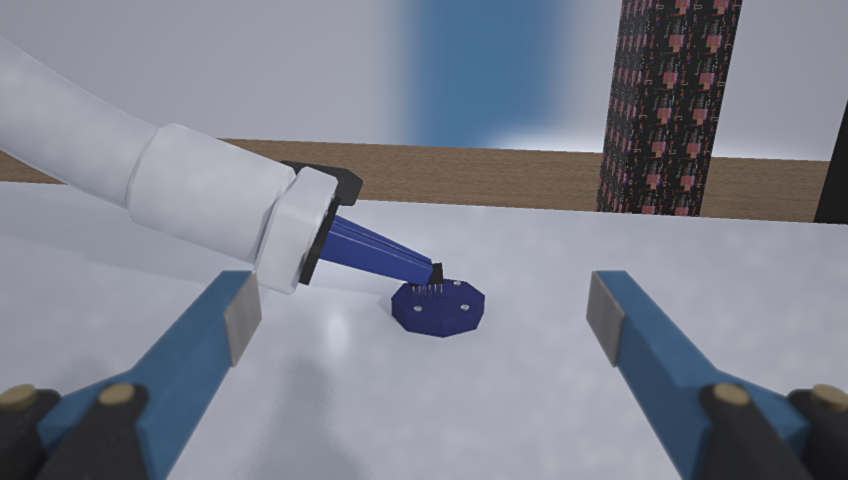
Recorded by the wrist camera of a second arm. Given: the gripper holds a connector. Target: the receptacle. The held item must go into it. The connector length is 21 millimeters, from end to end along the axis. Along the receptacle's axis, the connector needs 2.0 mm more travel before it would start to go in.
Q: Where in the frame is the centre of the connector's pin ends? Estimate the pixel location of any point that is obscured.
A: [427, 295]

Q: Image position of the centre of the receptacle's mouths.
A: [434, 297]

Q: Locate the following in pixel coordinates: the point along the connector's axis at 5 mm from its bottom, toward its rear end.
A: [427, 288]

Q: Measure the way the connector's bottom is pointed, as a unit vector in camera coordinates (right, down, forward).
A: [0.09, 0.95, 0.30]

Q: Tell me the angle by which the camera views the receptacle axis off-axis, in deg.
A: 63

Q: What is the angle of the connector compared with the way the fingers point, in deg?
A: 62

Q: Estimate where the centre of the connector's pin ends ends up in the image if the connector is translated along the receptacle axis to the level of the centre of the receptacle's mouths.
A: [427, 298]

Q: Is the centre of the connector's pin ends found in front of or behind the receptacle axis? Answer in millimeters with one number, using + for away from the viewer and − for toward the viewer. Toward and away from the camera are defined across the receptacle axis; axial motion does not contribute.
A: -0.7

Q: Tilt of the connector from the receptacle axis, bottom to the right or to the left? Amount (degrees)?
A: 6° right

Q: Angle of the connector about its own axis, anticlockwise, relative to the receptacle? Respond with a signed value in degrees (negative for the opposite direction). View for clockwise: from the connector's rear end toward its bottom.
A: -2
